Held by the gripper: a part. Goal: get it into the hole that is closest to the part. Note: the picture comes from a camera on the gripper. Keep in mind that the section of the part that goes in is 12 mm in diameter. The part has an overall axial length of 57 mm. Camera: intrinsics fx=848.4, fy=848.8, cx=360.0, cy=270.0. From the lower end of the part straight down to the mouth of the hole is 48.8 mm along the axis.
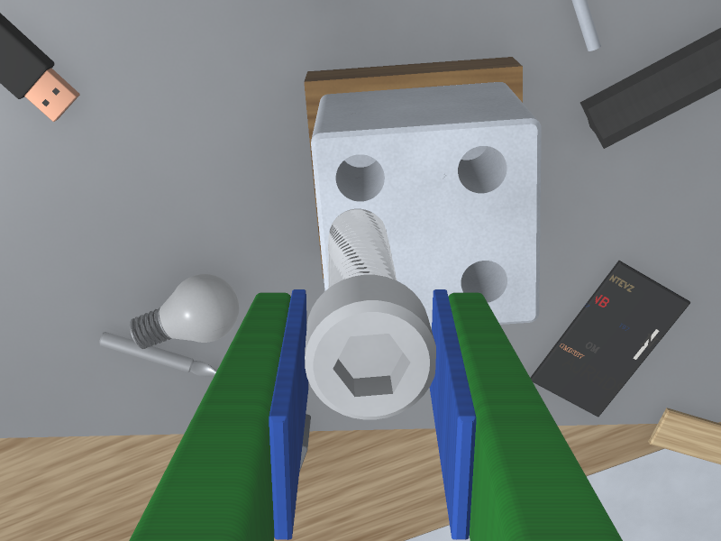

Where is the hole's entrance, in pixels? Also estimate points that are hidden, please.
(360, 178)
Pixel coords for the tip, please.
(357, 235)
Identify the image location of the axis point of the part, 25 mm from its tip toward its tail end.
(362, 280)
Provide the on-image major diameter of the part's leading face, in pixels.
57
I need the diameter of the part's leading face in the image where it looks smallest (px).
54
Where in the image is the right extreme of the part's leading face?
(385, 235)
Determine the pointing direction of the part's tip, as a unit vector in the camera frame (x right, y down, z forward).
[-0.04, -0.35, 0.94]
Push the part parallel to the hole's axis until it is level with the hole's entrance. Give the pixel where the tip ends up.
(358, 169)
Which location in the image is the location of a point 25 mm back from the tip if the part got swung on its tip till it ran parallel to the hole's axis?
(356, 285)
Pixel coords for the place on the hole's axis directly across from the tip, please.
(360, 246)
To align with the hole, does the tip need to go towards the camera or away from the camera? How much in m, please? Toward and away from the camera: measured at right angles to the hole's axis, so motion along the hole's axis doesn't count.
0.0024 m away
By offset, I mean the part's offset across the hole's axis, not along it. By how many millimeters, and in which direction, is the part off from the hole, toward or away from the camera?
2.4 mm toward the camera
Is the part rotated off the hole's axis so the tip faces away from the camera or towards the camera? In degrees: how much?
2° away
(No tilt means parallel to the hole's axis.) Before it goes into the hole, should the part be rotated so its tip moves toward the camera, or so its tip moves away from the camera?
It should be rotated so its tip moves toward the camera.
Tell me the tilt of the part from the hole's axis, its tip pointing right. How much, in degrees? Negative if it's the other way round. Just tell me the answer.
-2
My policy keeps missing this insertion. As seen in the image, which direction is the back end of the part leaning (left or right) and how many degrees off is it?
Right, 2 degrees
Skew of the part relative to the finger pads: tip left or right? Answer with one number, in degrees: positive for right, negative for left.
-2
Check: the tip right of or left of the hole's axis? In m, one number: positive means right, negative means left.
-0.0006
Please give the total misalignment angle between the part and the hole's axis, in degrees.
3
